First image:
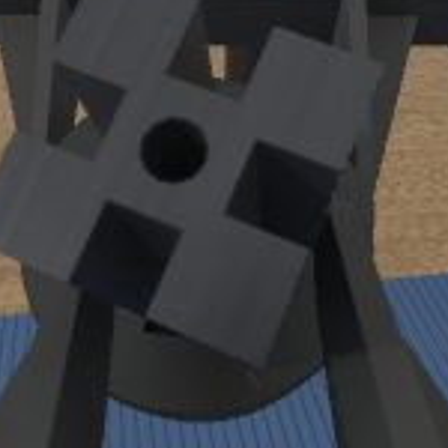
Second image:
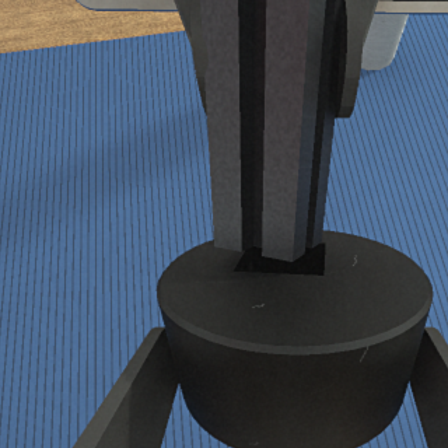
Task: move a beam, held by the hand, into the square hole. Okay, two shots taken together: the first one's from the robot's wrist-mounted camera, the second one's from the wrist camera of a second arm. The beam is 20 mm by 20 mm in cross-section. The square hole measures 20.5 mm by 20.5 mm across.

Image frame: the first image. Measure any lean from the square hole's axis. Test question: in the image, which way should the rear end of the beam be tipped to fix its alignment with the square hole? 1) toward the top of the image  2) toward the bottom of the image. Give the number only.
1
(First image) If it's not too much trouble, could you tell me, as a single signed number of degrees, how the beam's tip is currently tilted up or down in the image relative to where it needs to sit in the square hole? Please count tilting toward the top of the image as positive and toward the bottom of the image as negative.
+5°
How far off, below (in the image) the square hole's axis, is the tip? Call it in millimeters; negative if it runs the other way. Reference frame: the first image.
2.2
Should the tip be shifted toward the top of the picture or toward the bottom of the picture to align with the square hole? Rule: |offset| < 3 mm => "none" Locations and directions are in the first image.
none
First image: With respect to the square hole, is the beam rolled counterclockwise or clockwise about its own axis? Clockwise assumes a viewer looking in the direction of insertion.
Clockwise
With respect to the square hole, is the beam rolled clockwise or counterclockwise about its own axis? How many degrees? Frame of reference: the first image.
Clockwise, 17 degrees
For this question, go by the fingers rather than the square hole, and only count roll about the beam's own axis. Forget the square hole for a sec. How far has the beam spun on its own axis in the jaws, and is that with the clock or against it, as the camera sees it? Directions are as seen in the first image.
25 degrees with the clock
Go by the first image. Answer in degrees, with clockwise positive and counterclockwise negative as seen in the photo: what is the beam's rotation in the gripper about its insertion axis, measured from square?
+25°
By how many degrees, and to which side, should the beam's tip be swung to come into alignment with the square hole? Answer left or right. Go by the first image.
3 degrees, left
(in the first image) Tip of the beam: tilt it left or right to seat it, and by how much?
Left by 3°
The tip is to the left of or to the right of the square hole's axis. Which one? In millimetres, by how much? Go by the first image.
Right, 3.1 mm
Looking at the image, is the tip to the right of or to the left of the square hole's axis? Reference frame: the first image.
Right
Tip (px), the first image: (230, 287)
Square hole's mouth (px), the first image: (211, 277)
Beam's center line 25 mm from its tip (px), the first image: (221, 265)
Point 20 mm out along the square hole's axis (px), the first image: (209, 247)
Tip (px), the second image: (271, 244)
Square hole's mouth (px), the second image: (283, 255)
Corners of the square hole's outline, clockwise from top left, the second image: (251, 240), (325, 243), (324, 275), (233, 271)
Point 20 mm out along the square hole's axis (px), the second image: (282, 166)
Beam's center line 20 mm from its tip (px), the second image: (274, 153)
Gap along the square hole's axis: 2.2 mm
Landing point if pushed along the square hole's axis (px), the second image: (271, 252)
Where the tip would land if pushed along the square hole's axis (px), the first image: (230, 290)
